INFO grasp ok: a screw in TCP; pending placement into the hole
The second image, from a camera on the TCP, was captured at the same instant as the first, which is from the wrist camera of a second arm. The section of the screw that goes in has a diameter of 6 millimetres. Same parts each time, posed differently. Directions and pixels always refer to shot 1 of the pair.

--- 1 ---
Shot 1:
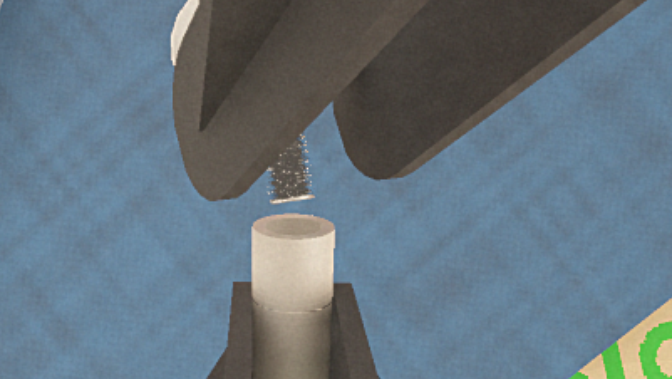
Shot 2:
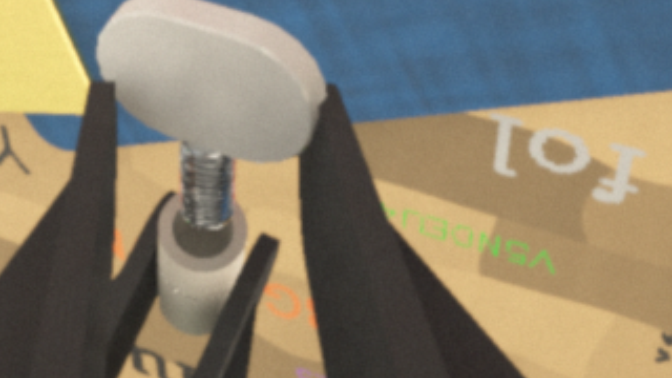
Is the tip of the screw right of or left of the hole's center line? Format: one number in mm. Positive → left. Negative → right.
0

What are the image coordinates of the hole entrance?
(293, 226)

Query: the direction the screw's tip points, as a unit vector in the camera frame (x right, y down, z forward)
[0.16, 0.99, 0.01]

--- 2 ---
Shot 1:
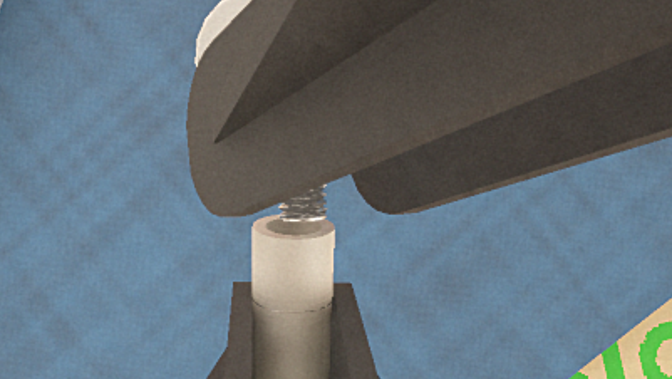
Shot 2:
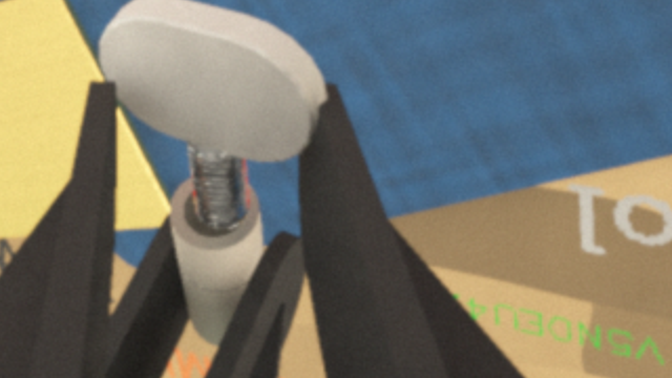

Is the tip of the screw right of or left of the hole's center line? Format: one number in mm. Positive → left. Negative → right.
-1

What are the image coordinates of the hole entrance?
(293, 226)

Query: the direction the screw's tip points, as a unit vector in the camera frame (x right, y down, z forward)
[0.06, 0.99, 0.16]

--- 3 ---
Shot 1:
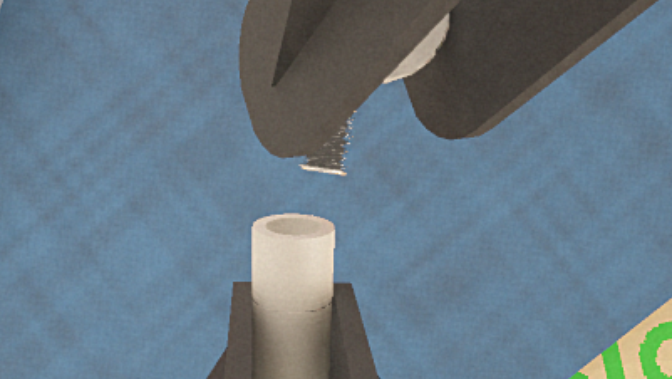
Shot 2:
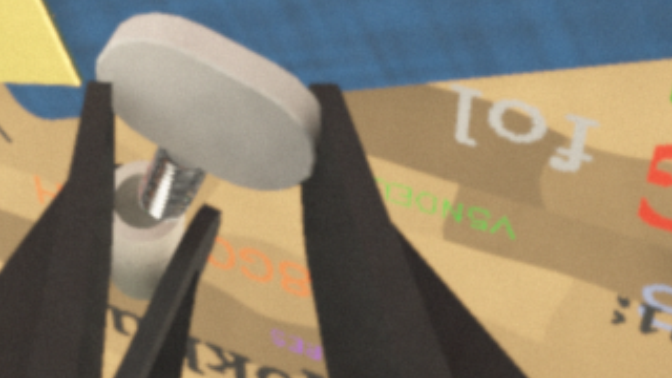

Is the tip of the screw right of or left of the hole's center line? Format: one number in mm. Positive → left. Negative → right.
-3

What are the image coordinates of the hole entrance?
(293, 226)

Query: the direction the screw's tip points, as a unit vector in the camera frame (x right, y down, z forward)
[-0.15, 0.99, 0.08]

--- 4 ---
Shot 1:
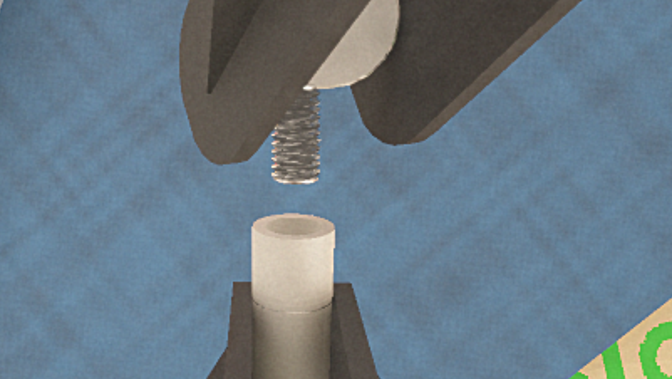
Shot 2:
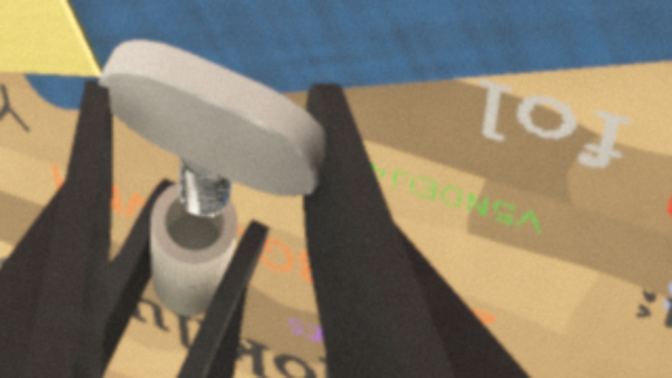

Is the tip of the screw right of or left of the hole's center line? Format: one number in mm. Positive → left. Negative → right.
0

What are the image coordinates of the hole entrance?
(293, 226)

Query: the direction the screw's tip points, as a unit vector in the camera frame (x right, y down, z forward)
[0.01, 0.96, 0.28]
